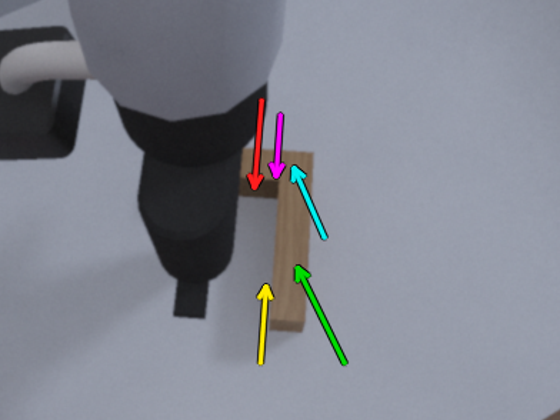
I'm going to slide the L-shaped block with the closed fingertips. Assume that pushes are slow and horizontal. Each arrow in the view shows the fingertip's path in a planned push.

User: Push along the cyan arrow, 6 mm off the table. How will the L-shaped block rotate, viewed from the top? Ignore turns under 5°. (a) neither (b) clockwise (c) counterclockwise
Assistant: c
